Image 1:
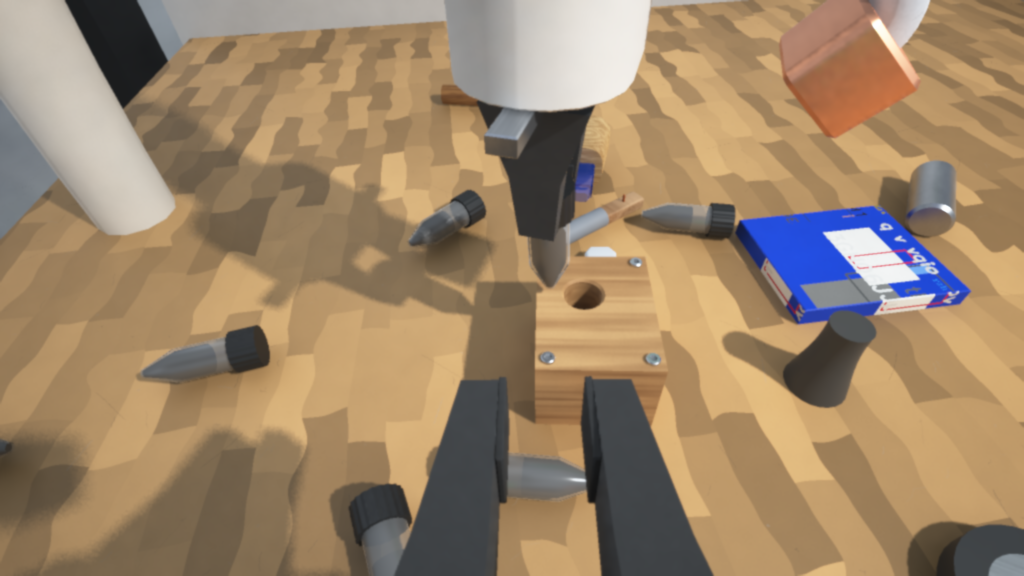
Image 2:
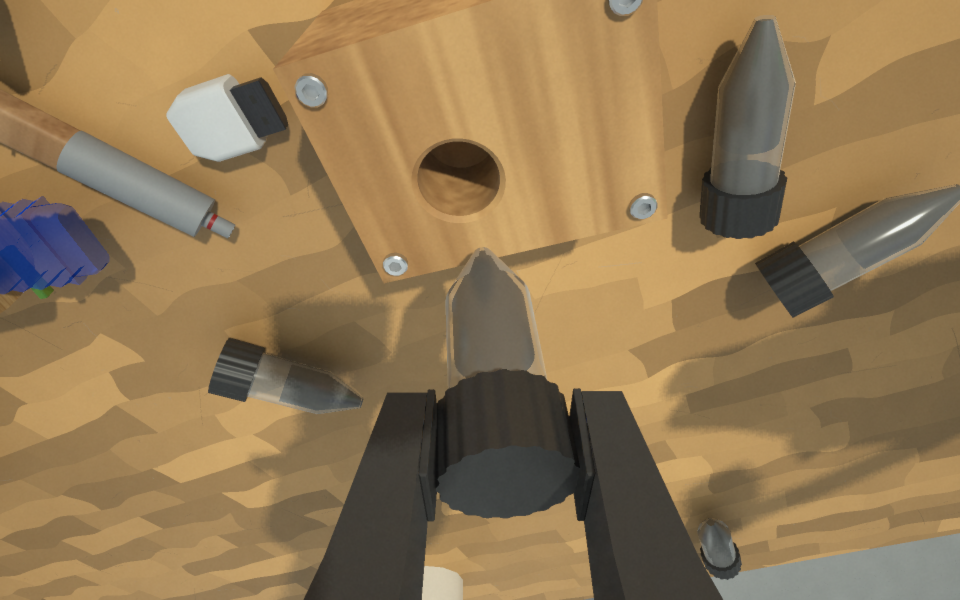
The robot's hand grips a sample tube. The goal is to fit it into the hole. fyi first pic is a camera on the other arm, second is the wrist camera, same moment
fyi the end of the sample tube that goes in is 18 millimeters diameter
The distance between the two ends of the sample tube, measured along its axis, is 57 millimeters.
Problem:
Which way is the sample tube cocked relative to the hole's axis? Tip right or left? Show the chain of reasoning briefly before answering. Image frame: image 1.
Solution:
Tip at (550, 285)
20 mm back along its center line: (548, 255)
If it were straight, that would be at (550, 253)
The difference has a component of 1.7 px left
At about 2.26 px/mm, that's 1.7 / 2.26 = 0.8 mm
Its tail end leans asin(0.8 / 20) = 2° that way, so its tip points right
=> Right
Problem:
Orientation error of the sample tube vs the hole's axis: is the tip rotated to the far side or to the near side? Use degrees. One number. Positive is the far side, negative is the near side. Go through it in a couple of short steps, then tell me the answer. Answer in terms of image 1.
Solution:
Tip at (550, 285)
20 mm back along its center line: (548, 255)
If it were straight, that would be at (550, 253)
The difference has a component of 1.4 px to the near side
At about 1.5 px/mm, that's 1.4 / 1.5 = 0.9 mm
Its tail end leans asin(0.9 / 20) = 3° that way, so its tip points to the far side
=> +3
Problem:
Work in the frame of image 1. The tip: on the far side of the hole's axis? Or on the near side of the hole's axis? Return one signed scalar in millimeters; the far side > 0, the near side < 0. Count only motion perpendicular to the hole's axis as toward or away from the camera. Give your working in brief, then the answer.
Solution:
Image 1: tip at (550, 285), hole at (583, 293)
Image 2: tip at (482, 254), hole at (458, 183)
Let g be the gap along the axis, d the offset away from image 1's camera, and s the offset to the right in image 1
s ≈ -15.9 mm
In image 1 it looks 2.4 mm out along the axis: 0.7 g + 0.71 d + 0.03 s = 2.4
In image 2 it looks 6.2 mm across the axis (right is positive): -0.97 d - 0.26 s = 6.2
Solving: g = 6.3 mm, d = -2.1 mm
=> -2.1
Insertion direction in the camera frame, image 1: [0.02, 0.70, 0.71]
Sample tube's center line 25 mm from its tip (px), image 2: (491, 332)
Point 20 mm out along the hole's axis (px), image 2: (456, 234)
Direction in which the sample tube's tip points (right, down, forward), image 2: [-0.07, -0.68, 0.73]
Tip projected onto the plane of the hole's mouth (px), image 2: (482, 239)
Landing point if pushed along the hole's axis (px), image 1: (549, 295)
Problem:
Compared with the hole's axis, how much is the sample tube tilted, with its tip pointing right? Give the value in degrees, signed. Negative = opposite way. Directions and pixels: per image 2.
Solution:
-3
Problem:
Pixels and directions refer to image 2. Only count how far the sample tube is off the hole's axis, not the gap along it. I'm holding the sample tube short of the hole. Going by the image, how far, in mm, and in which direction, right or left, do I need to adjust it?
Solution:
5.5 mm, left
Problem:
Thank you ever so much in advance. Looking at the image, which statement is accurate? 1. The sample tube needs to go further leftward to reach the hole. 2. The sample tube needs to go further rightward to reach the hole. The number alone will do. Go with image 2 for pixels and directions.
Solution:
1
